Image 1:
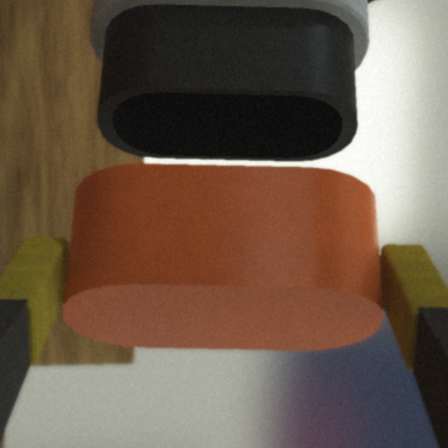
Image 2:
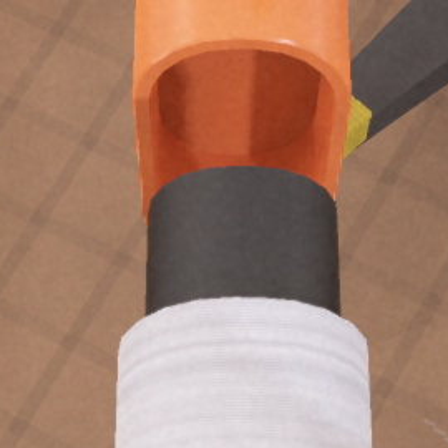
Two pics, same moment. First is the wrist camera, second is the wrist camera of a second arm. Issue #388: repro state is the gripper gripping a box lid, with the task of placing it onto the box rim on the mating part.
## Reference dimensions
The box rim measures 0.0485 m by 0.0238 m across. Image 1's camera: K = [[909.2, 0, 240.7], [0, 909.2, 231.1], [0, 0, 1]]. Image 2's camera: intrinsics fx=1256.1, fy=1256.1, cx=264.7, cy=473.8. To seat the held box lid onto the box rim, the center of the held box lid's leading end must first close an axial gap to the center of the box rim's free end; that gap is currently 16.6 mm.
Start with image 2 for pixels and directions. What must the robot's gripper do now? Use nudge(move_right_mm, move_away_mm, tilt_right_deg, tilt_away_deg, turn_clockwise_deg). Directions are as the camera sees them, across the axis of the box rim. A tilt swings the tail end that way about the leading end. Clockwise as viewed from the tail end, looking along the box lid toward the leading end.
nudge(0.0, 0.0, 0, 0, 0)

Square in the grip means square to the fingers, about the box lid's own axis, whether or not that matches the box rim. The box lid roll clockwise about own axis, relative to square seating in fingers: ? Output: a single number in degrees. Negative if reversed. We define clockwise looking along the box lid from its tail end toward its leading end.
0
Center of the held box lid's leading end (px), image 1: (225, 205)
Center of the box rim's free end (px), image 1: (227, 127)
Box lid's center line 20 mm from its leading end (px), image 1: (223, 309)
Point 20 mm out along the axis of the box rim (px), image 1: (225, 222)
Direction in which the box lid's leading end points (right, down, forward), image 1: [0.01, -0.89, 0.46]
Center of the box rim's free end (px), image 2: (240, 269)
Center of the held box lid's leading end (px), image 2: (239, 165)
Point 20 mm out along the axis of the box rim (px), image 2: (239, 145)
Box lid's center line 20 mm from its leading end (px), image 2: (239, 48)
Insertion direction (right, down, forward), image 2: [0.01, 0.94, -0.35]
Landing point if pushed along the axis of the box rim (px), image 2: (240, 269)
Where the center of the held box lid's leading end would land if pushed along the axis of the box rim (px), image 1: (227, 127)
